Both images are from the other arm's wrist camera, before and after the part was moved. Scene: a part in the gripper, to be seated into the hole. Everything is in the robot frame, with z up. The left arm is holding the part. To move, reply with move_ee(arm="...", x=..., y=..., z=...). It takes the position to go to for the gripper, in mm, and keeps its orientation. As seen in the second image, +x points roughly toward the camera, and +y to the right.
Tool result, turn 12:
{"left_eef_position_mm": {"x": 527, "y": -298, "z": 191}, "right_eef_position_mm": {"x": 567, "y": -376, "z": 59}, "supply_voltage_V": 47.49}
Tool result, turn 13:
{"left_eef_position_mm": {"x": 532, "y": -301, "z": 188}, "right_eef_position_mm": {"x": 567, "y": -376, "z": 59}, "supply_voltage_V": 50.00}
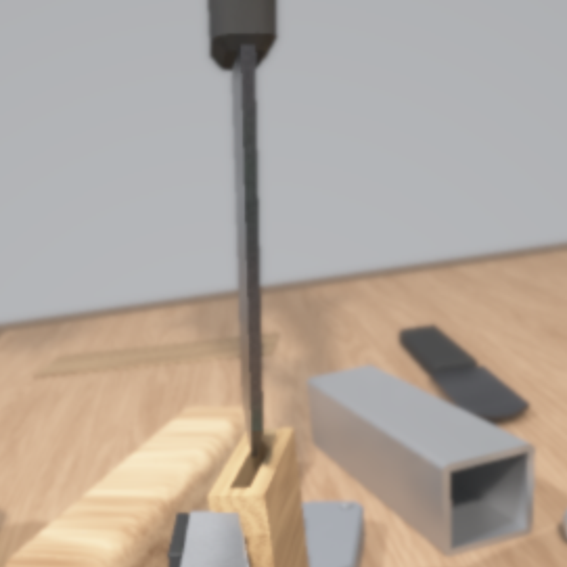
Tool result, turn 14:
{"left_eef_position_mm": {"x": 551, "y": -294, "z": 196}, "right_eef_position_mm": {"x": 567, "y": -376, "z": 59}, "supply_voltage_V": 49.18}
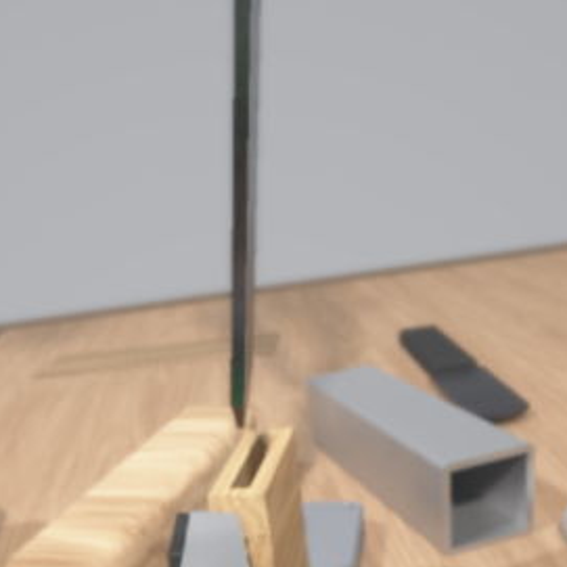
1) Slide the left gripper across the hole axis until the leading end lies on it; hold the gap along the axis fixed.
move_ee(arm="left", x=541, y=-294, z=196)
